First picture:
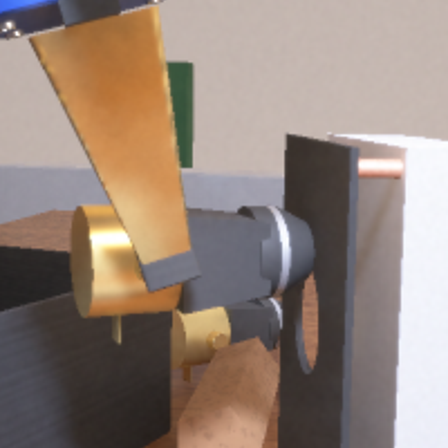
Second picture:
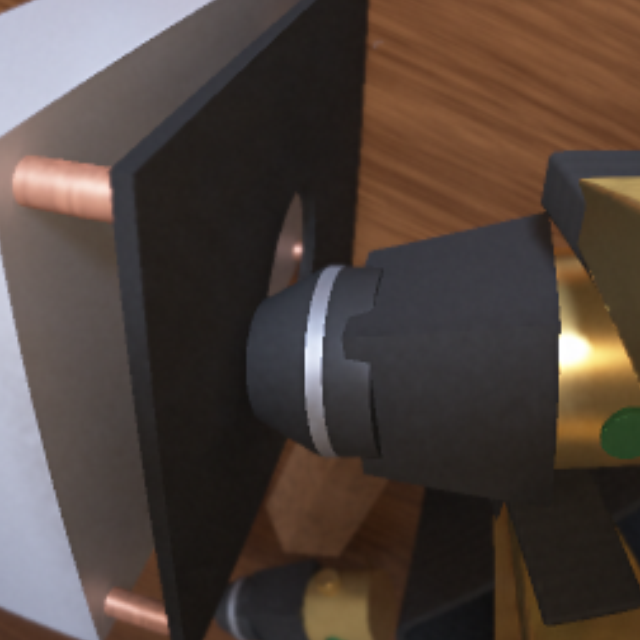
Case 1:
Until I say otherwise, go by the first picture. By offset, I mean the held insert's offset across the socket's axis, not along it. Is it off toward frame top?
Yes
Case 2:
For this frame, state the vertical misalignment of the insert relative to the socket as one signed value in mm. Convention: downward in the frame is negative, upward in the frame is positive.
+20.5 mm
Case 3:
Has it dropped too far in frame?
No
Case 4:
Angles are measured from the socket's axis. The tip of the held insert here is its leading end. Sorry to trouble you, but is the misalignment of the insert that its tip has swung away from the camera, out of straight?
Yes
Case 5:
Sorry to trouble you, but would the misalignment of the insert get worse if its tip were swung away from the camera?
Yes
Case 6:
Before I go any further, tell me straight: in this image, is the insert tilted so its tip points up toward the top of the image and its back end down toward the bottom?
Yes
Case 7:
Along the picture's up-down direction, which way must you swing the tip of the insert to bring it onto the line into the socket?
Downward
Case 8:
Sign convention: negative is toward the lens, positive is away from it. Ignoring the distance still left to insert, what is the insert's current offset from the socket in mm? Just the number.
-4.0
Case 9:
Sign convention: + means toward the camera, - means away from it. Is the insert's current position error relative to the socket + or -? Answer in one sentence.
The error is +.
